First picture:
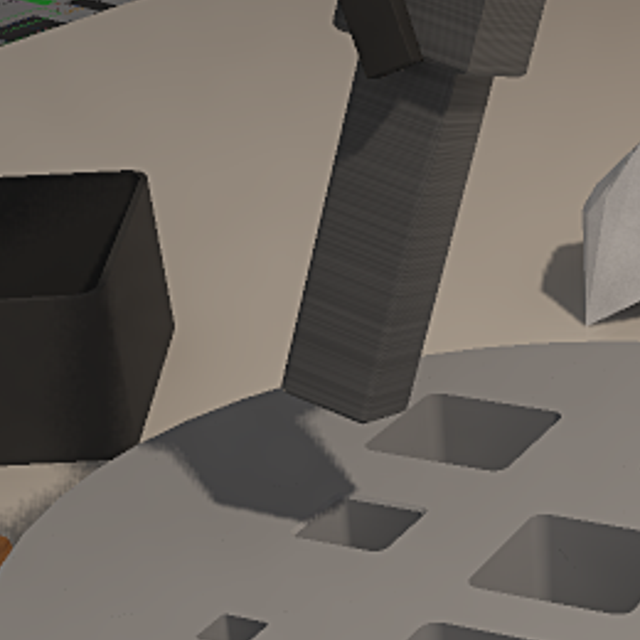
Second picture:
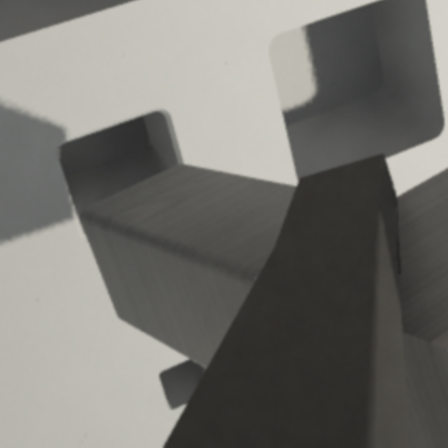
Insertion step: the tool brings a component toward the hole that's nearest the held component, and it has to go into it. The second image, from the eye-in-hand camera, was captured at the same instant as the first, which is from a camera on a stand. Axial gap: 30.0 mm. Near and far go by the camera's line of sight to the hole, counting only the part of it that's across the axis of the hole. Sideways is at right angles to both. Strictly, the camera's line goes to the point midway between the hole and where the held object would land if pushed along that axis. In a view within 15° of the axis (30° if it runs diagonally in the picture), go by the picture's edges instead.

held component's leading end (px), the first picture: (343, 402)
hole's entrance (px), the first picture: (359, 521)
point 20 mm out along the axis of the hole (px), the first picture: (352, 444)
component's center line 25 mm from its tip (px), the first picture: (369, 298)
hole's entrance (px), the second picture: (125, 176)
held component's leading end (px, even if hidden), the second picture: (152, 240)
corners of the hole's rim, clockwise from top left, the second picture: (55, 147), (164, 109), (190, 202), (86, 242)
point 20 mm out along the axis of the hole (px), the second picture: (148, 216)
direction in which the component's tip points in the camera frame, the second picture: [-0.56, 0.01, 0.83]
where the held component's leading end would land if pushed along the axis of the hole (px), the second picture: (116, 176)
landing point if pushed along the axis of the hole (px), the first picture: (353, 518)
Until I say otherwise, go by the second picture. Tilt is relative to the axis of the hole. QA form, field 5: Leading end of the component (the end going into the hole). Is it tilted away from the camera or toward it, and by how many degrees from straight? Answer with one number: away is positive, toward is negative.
12°
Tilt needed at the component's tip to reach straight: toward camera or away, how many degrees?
Toward, 12°
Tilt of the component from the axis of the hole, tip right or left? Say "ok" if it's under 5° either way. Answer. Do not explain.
left
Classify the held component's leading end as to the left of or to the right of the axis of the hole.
left
